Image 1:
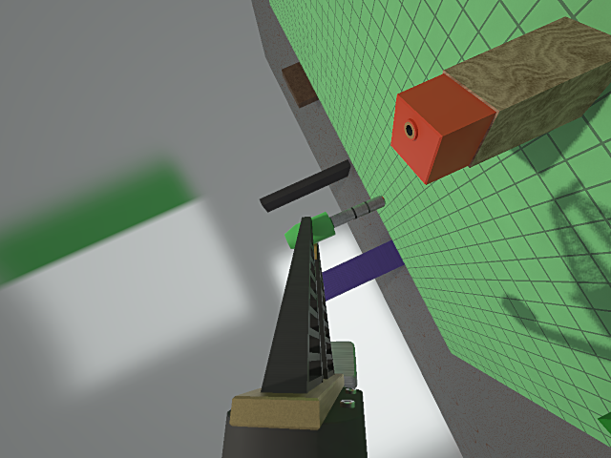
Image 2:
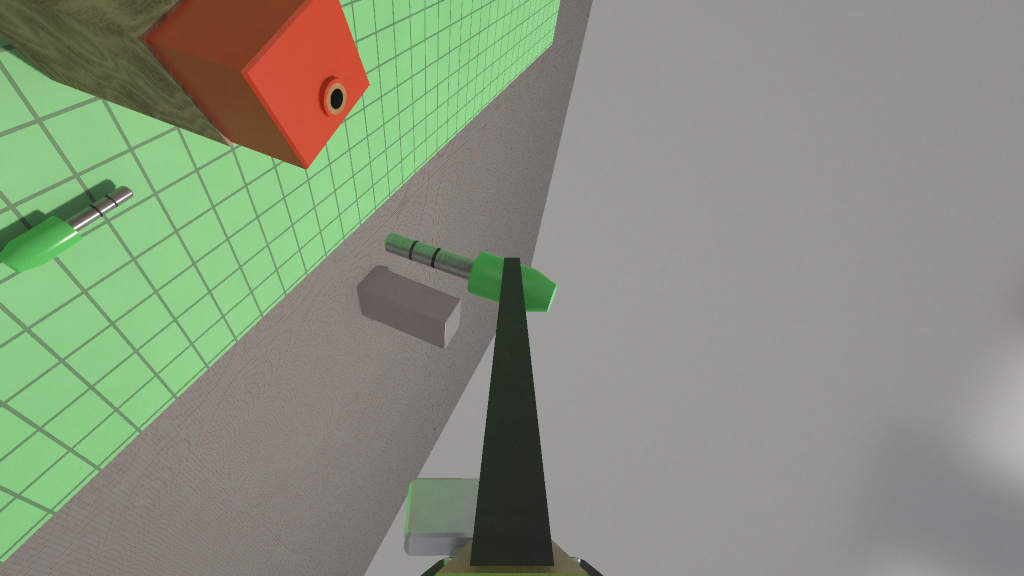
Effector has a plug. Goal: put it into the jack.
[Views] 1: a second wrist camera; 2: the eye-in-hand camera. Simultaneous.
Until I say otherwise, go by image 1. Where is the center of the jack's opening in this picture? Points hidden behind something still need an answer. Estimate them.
(409, 130)
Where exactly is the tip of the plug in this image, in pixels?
(383, 200)
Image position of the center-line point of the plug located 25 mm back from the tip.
(339, 219)
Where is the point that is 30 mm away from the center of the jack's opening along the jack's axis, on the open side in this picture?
(365, 149)
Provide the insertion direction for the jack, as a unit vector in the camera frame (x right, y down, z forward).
[0.91, -0.42, 0.03]
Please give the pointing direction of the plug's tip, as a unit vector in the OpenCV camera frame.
[0.92, -0.40, 0.01]
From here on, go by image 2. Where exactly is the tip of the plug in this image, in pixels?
(387, 241)
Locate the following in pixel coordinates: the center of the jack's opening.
(336, 98)
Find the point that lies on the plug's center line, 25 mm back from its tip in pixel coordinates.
(461, 266)
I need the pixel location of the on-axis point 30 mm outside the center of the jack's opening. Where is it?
(412, 124)
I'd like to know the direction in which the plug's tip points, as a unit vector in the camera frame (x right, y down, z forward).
[-0.93, -0.33, 0.16]
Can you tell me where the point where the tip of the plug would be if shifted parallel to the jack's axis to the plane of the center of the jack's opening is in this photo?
(275, 197)
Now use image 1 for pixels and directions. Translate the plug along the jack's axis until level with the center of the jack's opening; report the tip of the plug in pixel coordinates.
(455, 167)
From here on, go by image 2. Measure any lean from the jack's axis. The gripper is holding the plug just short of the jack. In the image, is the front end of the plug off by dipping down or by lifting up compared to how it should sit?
down
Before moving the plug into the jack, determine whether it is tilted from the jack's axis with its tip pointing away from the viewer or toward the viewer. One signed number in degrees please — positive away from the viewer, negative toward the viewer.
0
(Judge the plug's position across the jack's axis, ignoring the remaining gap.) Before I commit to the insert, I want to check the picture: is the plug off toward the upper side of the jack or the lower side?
It's off toward the lower side in the picture.
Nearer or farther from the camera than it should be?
nearer
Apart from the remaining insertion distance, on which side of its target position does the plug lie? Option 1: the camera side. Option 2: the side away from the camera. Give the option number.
1
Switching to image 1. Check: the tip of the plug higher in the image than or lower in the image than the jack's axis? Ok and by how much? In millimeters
Lower, 29.8 mm
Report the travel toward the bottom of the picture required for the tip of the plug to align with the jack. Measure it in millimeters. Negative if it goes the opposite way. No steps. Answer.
-29.8
